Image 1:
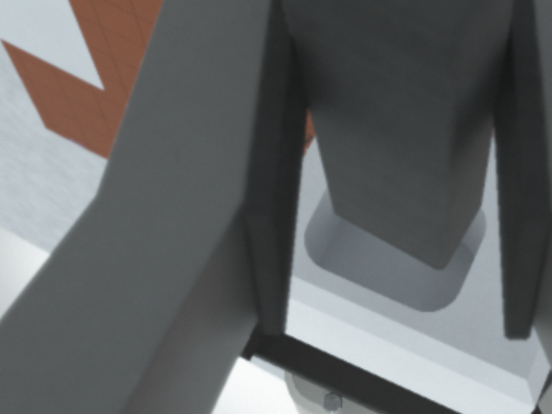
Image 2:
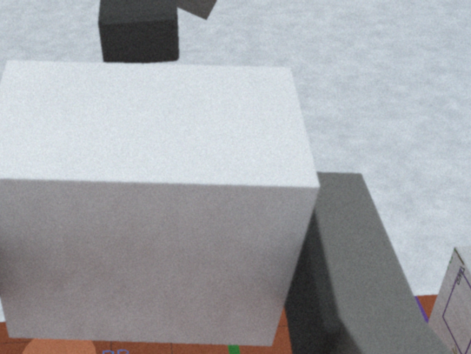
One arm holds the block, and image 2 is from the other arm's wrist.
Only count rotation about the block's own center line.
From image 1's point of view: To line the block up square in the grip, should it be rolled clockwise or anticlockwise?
anticlockwise

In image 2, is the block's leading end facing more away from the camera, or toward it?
toward
